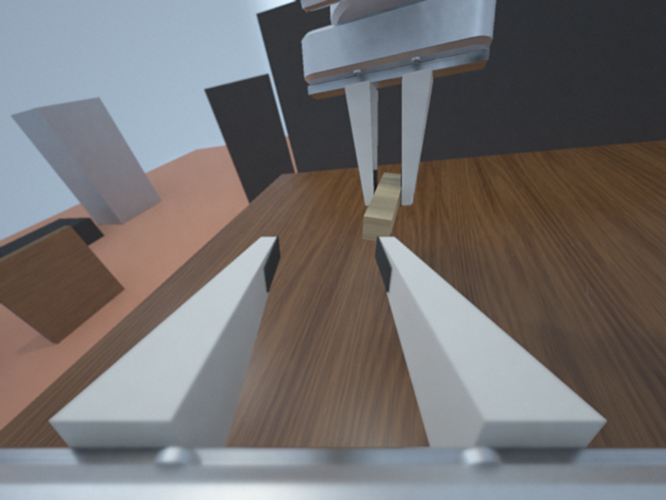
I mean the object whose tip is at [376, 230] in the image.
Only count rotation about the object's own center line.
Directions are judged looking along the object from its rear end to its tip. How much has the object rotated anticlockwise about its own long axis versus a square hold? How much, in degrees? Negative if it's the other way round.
10
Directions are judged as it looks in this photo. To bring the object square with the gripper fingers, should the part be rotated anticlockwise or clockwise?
anticlockwise
